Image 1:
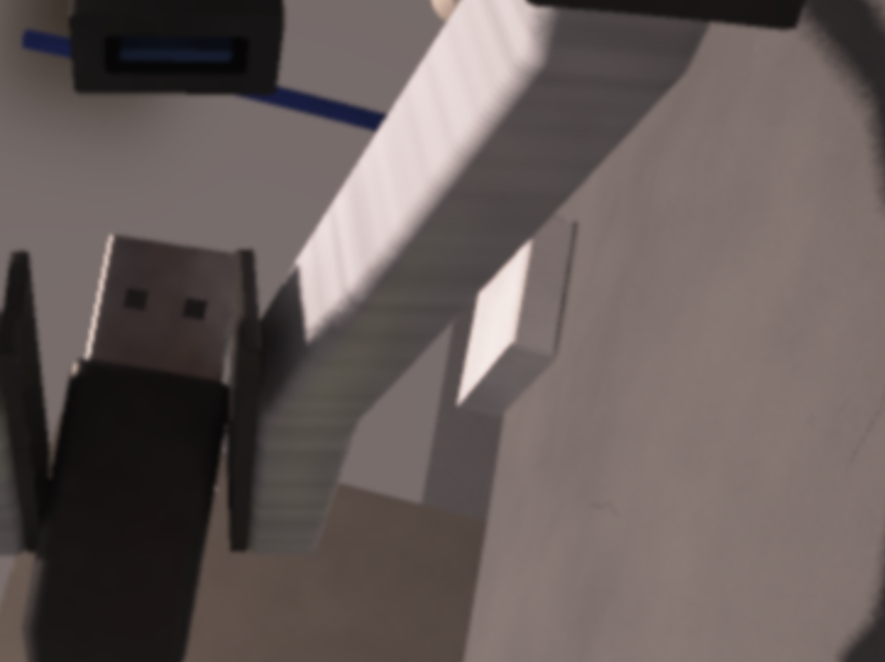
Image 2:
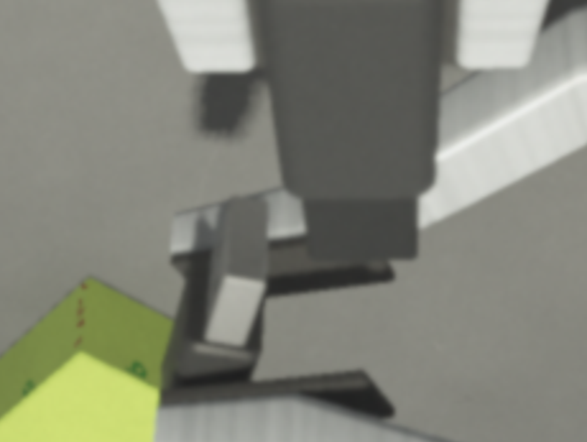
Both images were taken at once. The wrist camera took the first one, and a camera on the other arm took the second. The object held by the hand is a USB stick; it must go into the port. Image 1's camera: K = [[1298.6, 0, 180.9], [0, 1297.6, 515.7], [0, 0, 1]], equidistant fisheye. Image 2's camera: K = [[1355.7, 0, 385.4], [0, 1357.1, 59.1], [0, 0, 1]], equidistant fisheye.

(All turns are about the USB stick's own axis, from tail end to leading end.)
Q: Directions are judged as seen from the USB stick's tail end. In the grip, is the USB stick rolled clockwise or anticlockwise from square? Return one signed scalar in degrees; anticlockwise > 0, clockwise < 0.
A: 2
